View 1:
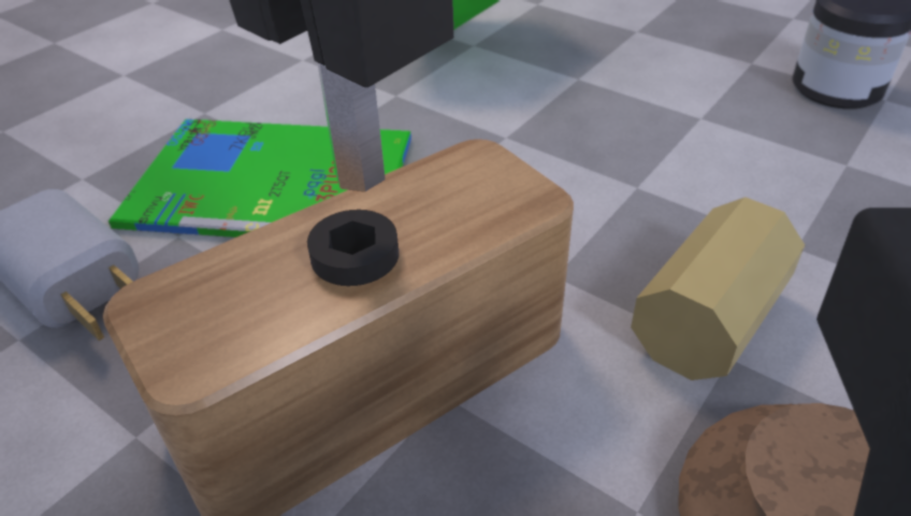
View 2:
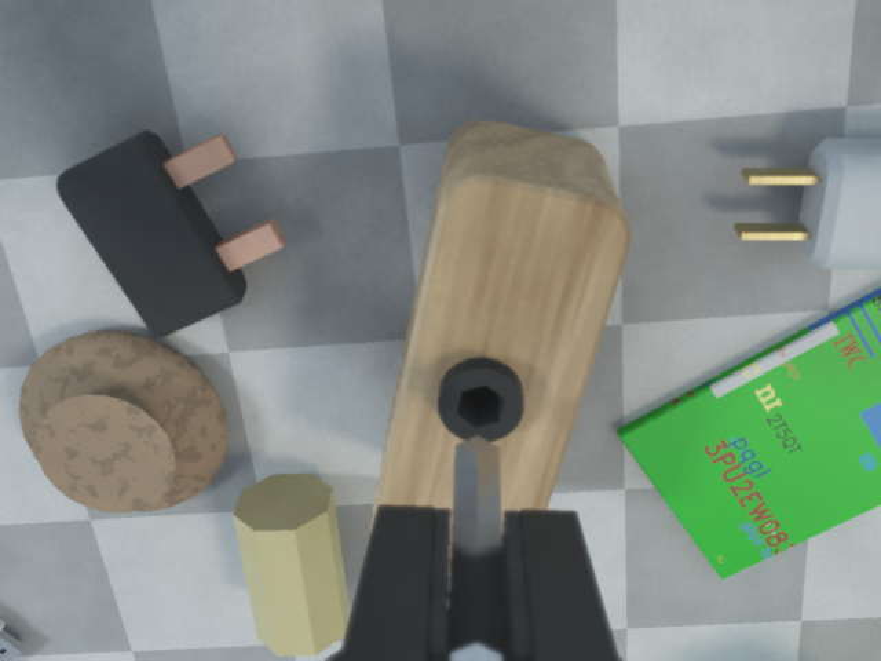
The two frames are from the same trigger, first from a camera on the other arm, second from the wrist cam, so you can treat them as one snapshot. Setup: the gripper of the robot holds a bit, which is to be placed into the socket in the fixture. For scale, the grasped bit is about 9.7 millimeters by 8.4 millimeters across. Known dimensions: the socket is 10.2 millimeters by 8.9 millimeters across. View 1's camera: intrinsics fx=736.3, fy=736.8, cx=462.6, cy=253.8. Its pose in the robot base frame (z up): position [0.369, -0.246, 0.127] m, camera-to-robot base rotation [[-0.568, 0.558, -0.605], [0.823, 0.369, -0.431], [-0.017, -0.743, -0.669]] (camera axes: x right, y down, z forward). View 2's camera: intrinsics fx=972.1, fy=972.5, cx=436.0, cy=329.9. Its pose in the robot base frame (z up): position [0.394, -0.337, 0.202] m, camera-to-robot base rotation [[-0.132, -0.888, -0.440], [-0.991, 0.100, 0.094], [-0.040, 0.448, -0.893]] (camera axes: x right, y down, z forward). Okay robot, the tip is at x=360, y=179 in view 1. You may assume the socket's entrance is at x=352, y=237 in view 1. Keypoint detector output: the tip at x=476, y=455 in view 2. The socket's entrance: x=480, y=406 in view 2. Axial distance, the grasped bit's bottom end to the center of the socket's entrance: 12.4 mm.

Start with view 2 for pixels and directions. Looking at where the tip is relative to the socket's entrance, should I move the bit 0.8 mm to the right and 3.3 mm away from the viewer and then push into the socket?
Not yet. That move goes the wrong way. Twist the bit 11° clockwise, as seen from its rear end. Shift the bit 0.8 mm to the right and 3.3 mm toward the viewer. Then guide it straight in.
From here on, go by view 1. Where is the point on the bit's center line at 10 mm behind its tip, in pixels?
x=354, y=132
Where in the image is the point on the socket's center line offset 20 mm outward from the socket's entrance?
x=338, y=150
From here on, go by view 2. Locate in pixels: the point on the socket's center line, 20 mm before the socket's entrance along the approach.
x=480, y=463
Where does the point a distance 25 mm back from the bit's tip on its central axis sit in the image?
x=476, y=538
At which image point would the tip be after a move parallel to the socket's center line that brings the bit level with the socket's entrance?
x=477, y=420
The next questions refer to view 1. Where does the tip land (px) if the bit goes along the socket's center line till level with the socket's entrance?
x=367, y=230
